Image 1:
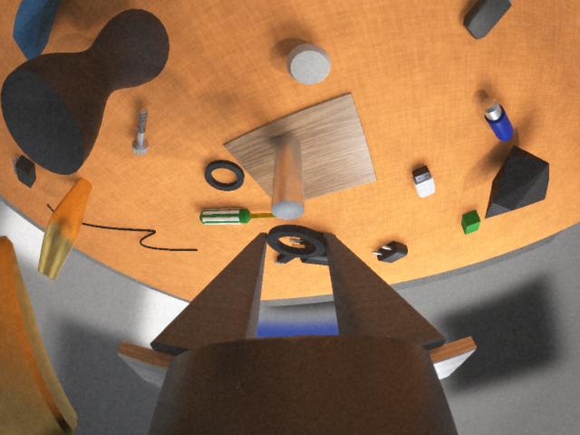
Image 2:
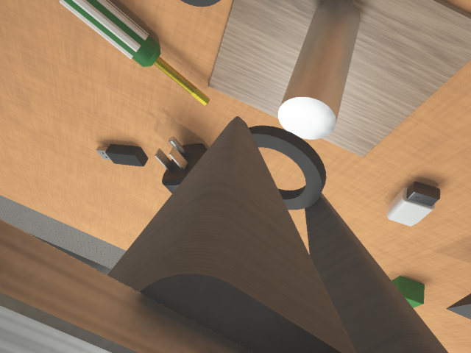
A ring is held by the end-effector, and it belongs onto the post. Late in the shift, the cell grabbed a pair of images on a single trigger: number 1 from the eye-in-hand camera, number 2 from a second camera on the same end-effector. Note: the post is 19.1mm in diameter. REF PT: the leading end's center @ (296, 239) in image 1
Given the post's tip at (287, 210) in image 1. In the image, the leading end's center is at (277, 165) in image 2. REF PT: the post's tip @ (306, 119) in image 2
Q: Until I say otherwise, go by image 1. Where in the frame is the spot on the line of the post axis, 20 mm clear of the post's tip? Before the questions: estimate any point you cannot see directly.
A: (287, 242)
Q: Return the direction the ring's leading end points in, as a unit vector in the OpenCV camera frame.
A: [0.18, -0.83, 0.52]
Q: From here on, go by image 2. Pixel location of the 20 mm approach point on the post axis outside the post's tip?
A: (292, 166)
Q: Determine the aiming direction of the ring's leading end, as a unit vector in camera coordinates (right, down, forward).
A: [0.45, -0.68, 0.58]
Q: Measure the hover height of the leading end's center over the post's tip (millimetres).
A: 10.8
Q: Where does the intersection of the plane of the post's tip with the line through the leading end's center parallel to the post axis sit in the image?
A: (284, 142)
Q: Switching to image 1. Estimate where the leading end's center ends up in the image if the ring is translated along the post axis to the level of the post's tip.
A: (296, 223)
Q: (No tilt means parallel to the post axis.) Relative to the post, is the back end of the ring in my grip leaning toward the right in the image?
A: No
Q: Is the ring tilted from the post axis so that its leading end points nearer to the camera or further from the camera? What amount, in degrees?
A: 1 degree nearer
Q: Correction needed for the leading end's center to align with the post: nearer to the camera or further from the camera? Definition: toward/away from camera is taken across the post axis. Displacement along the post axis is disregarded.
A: nearer
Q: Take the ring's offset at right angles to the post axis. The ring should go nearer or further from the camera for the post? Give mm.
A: Nearer, 14.4 mm.
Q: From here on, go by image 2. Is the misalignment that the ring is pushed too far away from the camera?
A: Yes
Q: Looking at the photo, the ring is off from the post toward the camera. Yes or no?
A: No
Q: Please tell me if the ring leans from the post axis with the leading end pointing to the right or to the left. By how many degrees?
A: 9 degrees right
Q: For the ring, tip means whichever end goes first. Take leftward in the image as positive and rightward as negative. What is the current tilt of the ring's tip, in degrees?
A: -9°
